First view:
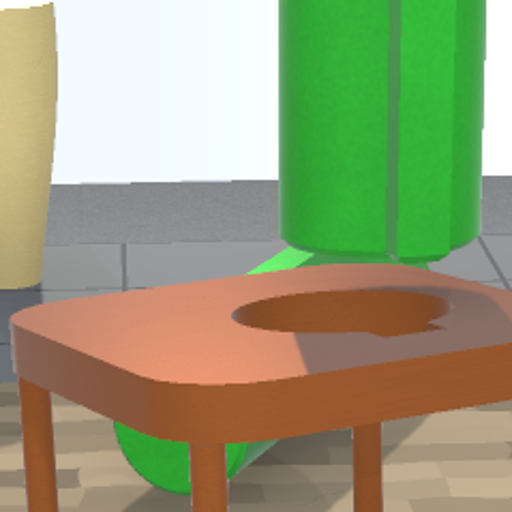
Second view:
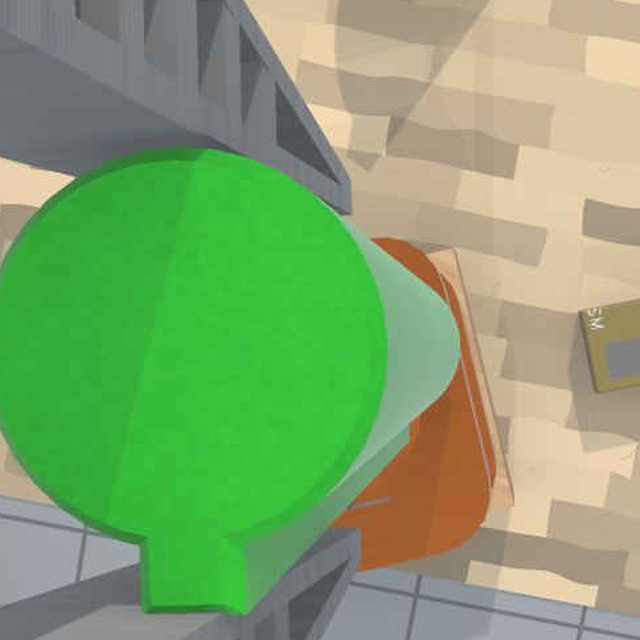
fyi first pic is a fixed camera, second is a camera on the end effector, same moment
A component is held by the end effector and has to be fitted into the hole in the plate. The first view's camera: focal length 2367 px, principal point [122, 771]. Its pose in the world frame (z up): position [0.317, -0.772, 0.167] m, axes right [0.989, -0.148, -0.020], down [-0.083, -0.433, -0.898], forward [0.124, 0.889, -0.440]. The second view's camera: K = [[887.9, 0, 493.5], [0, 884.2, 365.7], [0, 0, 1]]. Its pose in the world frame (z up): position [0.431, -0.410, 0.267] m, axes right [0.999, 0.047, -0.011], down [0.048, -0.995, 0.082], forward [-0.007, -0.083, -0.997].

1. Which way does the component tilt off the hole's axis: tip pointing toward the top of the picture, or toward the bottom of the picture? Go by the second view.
up

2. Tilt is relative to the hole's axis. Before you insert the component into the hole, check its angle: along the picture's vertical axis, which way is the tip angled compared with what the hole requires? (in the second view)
Up
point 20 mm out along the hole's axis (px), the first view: [338, 171]
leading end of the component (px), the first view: [379, 240]
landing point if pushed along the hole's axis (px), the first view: [379, 288]
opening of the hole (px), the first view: [341, 310]
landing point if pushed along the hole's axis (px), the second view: [393, 347]
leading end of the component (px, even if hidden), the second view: [388, 346]
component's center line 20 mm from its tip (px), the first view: [381, 105]
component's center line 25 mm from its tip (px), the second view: [371, 346]
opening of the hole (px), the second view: [347, 412]
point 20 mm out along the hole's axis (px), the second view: [327, 417]
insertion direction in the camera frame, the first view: [0.06, 0.93, 0.37]

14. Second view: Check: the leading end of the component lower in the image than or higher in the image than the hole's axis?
higher

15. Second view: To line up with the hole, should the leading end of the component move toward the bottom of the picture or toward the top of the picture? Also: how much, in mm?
down, 14.4 mm

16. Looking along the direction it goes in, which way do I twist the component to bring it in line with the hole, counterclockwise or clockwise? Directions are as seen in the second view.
Twist it 11.8° counterclockwise.
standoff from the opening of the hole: 7.2 mm

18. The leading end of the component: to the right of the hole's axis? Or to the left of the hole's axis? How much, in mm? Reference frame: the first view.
right, 5.8 mm

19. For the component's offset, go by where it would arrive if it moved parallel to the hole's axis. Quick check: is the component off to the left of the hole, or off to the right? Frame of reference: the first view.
It's off to the right.
